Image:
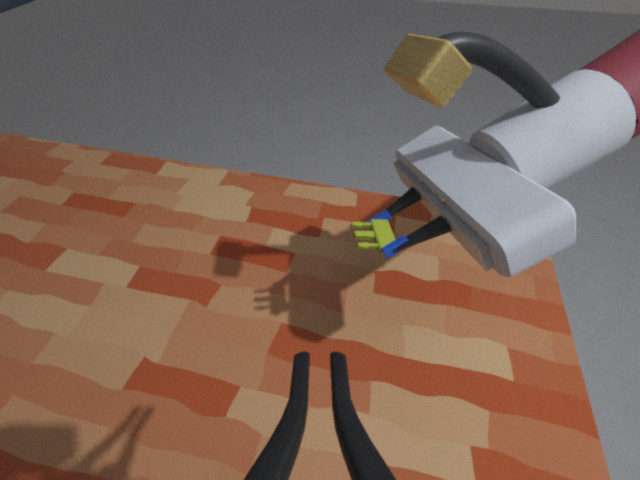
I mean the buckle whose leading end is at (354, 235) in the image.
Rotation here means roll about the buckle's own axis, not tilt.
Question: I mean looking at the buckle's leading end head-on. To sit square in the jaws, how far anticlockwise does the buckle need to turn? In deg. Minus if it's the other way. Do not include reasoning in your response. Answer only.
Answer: 15

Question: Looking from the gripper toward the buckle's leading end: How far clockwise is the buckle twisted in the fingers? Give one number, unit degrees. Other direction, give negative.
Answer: -15

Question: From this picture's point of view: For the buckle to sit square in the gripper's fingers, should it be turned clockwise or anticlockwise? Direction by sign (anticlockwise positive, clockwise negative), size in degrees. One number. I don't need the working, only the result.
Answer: 15

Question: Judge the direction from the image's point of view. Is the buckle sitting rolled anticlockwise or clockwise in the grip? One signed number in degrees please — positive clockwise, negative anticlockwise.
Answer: 15
